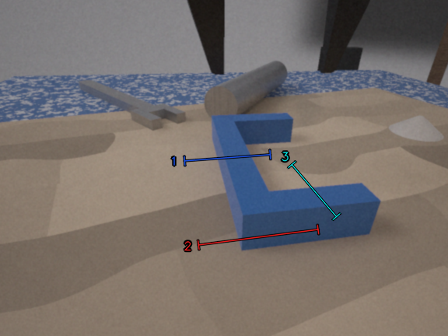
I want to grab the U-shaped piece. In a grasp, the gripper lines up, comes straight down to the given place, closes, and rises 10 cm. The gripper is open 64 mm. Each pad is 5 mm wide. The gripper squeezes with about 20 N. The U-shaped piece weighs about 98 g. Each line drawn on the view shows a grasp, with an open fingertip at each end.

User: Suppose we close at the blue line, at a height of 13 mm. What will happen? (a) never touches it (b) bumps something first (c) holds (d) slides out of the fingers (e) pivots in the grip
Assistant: c
